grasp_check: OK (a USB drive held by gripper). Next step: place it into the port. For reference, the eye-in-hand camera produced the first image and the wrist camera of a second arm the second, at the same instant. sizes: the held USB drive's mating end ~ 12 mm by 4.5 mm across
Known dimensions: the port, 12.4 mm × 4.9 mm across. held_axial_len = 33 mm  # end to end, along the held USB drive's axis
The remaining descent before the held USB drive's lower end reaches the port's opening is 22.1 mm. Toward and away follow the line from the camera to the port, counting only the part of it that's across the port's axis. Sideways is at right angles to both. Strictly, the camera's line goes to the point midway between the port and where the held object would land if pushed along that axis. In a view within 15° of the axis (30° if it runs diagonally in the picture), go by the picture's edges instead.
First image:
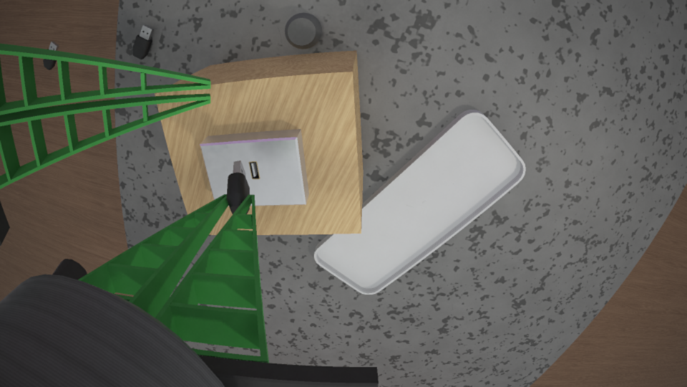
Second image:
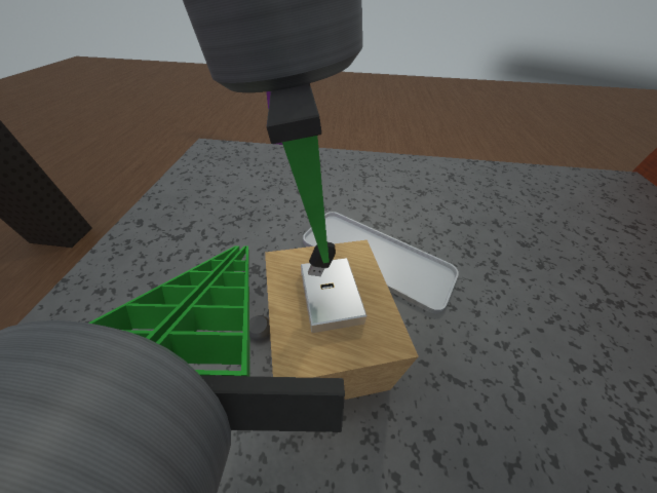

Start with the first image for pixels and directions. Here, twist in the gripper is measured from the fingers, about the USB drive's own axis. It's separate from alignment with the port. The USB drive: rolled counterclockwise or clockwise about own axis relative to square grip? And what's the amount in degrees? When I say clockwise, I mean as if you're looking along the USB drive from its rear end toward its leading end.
4° counterclockwise

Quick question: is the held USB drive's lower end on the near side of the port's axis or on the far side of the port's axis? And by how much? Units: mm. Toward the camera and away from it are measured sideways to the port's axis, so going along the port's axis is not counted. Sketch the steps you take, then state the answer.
The first image: leading end at (239, 167), port at (254, 170)
The second image: leading end at (314, 274), port at (327, 286)
Let g be the gap along the axis, d the offset away from the first image's camera, and s the offset to the right in the first image
s ≈ -8.8 mm
In the first image it looks 3.1 mm out along the axis: 0.52 g + 0.85 d + 0.03 s = 3.1
In the second image it looks 9.1 mm out along the axis: 0.56 g - 0.34 d + 0.75 s = 9.1
Solving: g = 22.2 mm, d = -9.6 mm
So: 9.6 mm to the near side

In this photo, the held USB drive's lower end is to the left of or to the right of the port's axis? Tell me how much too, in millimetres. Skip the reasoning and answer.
8.8 mm left

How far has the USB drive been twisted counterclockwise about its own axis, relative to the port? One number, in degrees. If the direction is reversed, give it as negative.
0

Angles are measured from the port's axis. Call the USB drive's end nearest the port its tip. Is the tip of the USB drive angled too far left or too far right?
Too far left

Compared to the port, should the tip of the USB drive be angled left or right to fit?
Right.

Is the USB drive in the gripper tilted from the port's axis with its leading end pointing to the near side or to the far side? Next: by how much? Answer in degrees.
10° to the near side

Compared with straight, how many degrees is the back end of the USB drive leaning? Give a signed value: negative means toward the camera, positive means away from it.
+10°
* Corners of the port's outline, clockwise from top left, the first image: (249, 162), (256, 161), (259, 178), (252, 178)
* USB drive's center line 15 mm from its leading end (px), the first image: (238, 186)
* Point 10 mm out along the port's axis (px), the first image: (250, 177)
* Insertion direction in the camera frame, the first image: [0.05, -0.51, 0.86]
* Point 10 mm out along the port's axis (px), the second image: (327, 279)
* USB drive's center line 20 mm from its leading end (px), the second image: (322, 256)
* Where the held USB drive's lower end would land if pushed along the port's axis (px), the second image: (314, 288)
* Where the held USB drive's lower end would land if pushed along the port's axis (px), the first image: (250, 152)

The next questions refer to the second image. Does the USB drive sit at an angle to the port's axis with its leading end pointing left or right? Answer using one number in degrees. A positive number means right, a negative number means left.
-18

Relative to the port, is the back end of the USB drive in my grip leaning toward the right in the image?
Yes
